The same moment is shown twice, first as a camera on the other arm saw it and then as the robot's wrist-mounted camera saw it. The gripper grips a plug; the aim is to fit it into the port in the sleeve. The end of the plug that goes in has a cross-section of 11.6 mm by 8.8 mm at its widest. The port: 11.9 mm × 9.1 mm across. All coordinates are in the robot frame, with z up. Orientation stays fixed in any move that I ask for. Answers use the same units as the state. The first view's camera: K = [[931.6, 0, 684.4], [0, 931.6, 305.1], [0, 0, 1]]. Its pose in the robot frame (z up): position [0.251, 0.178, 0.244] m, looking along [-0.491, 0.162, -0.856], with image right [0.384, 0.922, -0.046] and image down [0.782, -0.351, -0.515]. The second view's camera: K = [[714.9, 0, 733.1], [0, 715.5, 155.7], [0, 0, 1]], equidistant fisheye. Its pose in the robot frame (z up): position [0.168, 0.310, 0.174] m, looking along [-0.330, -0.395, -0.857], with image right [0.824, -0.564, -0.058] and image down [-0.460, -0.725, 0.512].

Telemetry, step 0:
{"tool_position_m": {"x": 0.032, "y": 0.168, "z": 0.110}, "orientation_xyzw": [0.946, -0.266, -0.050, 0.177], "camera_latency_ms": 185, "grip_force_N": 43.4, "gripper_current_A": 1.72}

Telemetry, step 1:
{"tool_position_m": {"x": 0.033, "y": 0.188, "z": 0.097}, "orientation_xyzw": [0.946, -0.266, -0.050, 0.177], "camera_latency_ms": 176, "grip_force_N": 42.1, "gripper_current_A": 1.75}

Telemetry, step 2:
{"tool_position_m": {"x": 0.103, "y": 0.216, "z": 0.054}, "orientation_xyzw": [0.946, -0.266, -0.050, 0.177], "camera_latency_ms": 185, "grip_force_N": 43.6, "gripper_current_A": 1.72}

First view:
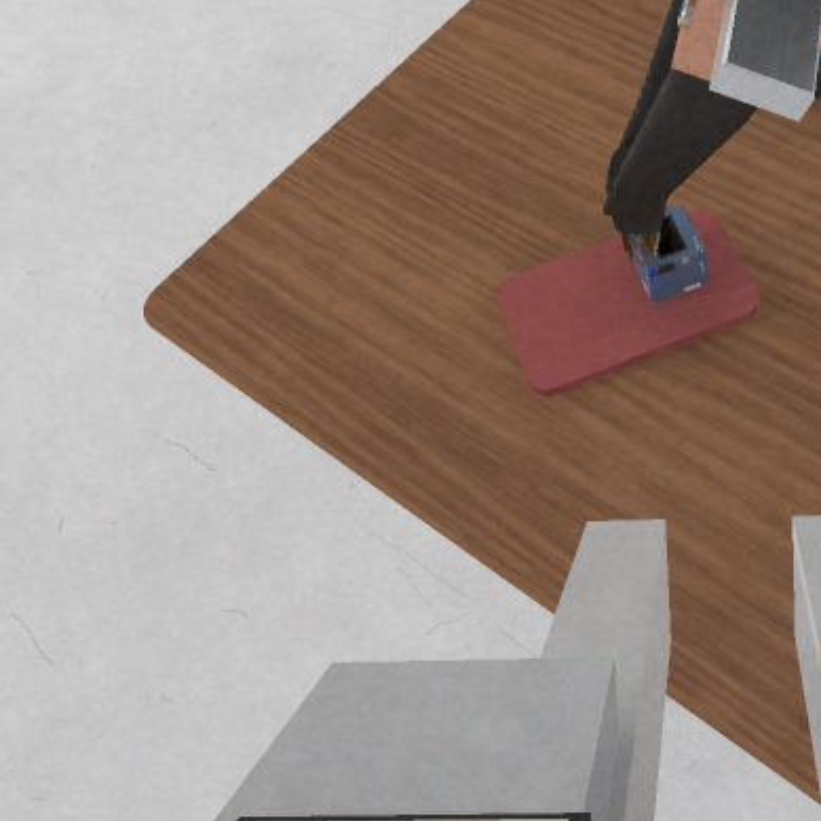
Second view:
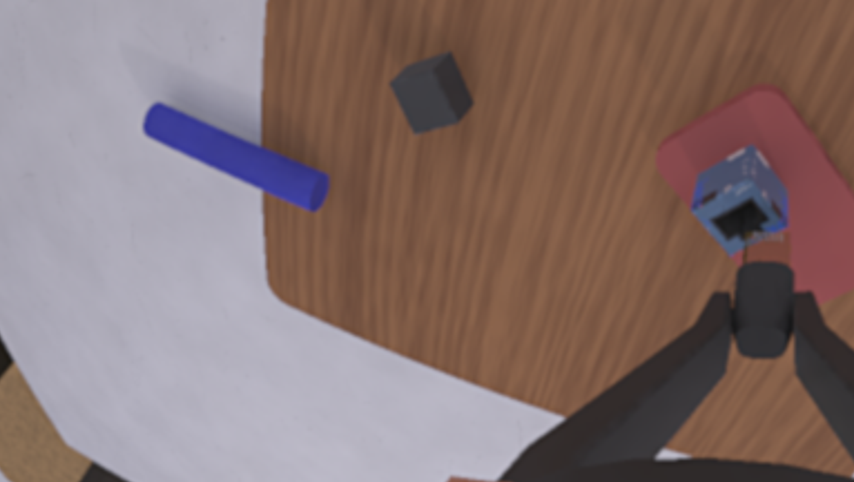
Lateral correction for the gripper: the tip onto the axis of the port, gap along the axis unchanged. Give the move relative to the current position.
{"x": -0.004, "y": 0.007, "z": 0.000}
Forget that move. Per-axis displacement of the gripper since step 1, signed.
{"x": 0.070, "y": 0.028, "z": -0.043}
